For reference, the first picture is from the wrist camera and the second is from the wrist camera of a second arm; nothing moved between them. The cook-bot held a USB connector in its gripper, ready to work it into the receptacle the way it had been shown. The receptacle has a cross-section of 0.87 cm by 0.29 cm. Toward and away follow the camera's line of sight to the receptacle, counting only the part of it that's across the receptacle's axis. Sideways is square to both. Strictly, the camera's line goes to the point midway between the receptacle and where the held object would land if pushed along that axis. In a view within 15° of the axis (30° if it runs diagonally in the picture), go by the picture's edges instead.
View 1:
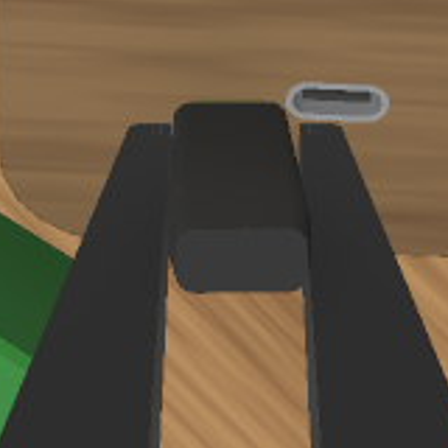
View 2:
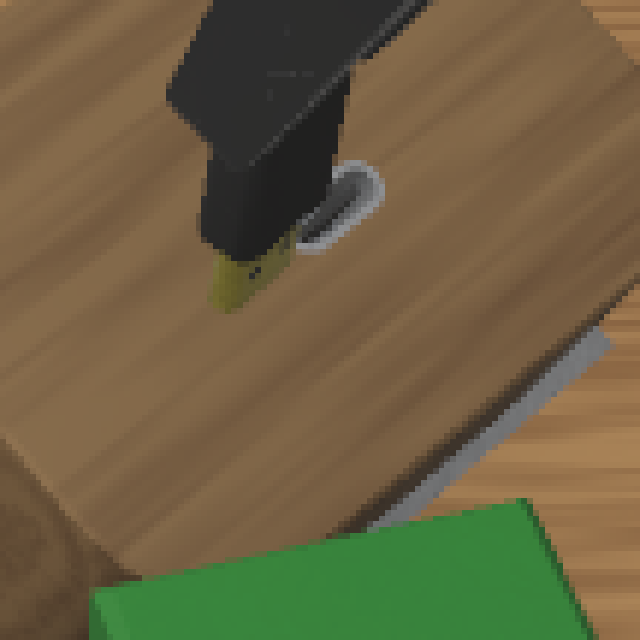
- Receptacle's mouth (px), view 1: (337, 102)
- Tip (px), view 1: (228, 111)
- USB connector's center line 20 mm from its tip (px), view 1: (233, 164)
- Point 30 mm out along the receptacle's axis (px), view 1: (356, 300)
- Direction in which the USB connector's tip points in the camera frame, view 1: [-0.02, -0.16, 0.99]
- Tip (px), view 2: (250, 279)
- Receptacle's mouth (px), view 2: (332, 206)
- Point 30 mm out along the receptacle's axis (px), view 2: (501, 14)
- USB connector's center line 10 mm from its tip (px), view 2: (267, 185)
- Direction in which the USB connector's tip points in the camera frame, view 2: [-0.14, 0.69, 0.71]
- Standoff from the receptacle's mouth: 1.5 mm
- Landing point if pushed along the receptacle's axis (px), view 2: (243, 288)
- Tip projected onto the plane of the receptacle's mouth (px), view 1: (228, 103)
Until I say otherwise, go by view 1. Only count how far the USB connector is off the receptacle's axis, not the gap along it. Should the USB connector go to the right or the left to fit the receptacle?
It should go to the right.
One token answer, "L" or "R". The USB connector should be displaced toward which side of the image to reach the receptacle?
R
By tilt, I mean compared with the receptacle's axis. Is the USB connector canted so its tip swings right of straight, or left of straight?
Left
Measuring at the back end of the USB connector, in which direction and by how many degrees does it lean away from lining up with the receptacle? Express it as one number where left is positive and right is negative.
-2.4°
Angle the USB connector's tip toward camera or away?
toward
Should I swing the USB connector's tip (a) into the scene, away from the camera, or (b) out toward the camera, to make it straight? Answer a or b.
b
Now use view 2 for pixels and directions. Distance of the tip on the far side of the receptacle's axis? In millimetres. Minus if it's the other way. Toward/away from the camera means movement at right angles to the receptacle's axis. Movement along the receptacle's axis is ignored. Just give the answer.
-10.6
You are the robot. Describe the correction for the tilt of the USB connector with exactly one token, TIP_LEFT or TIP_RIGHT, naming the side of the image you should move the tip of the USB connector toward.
TIP_LEFT
